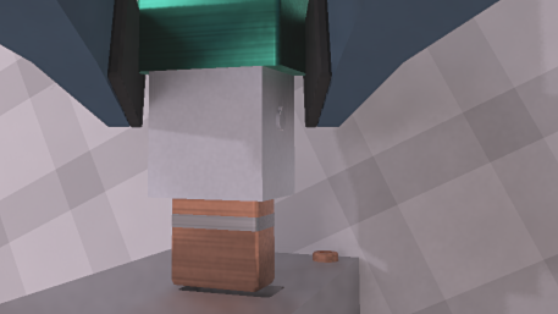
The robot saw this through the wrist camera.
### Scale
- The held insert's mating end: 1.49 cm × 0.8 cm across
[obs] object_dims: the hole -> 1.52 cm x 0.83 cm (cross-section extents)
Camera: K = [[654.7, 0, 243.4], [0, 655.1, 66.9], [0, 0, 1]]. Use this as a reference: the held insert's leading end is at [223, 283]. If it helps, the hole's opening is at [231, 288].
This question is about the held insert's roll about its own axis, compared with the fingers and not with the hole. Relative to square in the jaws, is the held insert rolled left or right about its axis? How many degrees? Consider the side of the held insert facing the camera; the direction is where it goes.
left, 22.5°

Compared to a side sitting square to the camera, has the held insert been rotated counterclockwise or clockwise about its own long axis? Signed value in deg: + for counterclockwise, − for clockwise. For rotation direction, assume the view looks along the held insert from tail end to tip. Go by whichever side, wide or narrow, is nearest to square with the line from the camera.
-24.2

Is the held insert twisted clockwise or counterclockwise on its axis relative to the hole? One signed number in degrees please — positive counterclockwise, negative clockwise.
-1.9

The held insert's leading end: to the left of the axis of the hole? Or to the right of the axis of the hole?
left

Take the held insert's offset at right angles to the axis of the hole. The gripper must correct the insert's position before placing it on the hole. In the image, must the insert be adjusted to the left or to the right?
To the right
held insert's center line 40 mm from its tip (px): [224, 34]
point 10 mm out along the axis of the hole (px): [232, 223]
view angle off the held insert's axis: 78.6°
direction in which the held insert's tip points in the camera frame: [0.00, 0.99, -0.12]

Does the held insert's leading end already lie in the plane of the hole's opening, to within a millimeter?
yes
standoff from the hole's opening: 0.5 mm
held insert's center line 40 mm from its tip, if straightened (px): [224, 34]
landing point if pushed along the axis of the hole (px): [223, 286]
